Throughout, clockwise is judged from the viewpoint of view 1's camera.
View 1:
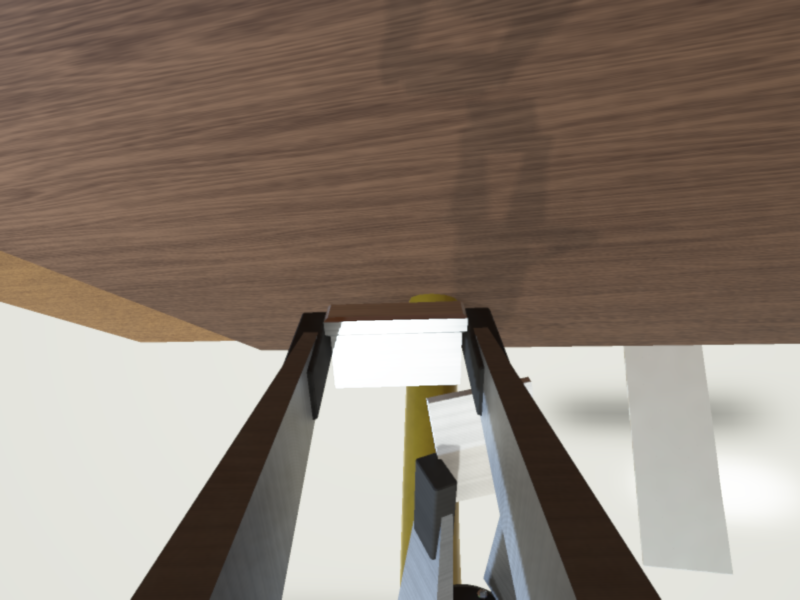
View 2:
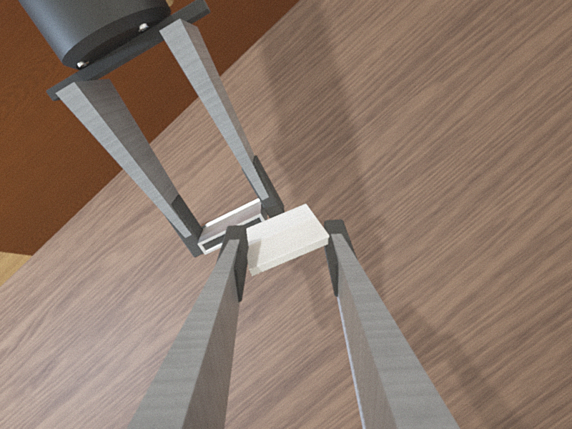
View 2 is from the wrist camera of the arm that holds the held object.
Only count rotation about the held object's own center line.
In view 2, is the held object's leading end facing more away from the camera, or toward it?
Away
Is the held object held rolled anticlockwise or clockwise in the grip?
Clockwise
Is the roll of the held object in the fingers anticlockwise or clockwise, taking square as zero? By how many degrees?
Clockwise, 18°
